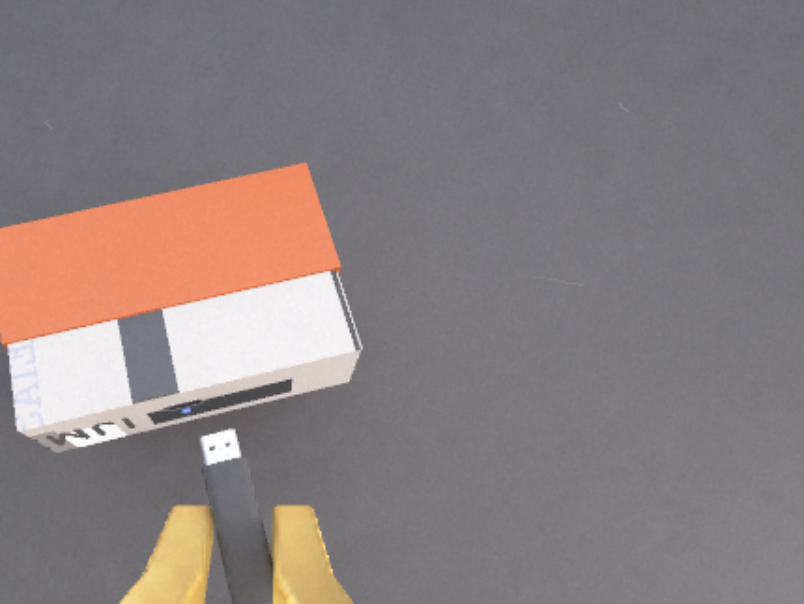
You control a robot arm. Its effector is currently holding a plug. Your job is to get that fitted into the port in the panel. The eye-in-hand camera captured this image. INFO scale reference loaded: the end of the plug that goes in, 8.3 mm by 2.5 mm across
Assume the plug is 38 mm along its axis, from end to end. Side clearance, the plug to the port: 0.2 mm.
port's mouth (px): (183, 405)
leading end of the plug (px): (217, 433)
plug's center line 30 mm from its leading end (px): (248, 567)
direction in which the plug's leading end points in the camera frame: [-0.25, -0.91, 0.32]
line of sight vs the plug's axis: 77°
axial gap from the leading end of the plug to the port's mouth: 8.9 mm
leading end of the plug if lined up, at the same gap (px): (191, 441)
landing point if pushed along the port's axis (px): (209, 397)
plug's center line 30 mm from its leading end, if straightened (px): (247, 567)

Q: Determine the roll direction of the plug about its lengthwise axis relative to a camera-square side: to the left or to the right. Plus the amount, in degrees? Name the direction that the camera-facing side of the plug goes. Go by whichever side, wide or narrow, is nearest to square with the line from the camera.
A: left, 1°

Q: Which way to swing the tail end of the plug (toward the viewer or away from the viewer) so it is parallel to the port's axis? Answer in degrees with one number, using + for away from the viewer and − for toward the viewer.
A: -1

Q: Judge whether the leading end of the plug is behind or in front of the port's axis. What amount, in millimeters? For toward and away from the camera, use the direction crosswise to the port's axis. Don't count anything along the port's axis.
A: in front, 1.7 mm
